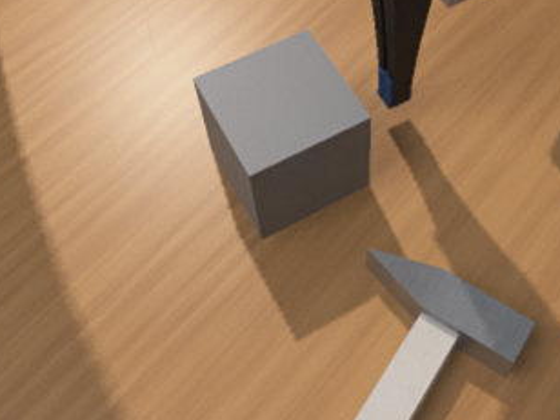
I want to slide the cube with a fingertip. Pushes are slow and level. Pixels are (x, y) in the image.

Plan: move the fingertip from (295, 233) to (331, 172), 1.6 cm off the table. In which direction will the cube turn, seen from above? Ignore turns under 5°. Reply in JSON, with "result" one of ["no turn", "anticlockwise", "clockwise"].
{"result": "anticlockwise"}
